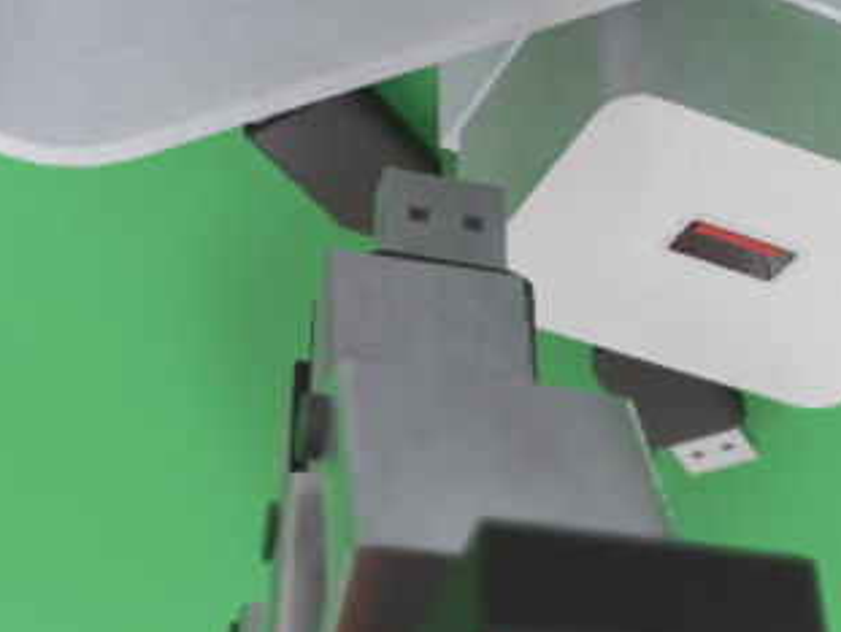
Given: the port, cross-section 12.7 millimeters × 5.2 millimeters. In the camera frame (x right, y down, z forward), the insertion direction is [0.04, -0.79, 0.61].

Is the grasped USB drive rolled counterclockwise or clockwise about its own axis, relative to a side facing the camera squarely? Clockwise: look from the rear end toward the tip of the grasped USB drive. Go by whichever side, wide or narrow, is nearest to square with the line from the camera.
Clockwise
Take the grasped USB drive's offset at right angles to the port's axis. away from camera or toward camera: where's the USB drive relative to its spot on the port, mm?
toward camera, 15.2 mm
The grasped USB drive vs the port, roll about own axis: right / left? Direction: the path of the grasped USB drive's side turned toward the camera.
Left
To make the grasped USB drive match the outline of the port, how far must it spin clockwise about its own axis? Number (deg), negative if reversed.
12.5
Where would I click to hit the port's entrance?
(732, 251)
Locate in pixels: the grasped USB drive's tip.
(440, 191)
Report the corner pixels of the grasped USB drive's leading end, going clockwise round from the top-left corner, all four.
(385, 164), (506, 185), (494, 216), (375, 196)
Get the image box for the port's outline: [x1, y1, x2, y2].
[665, 218, 799, 282]
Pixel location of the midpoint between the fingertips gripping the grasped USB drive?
(396, 344)
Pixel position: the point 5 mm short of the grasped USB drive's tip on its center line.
(440, 229)
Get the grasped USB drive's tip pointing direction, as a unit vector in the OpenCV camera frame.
[0.05, -0.77, 0.64]
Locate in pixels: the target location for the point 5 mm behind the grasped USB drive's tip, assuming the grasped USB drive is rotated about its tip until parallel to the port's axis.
(440, 230)
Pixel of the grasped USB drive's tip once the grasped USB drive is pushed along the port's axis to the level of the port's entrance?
(440, 175)
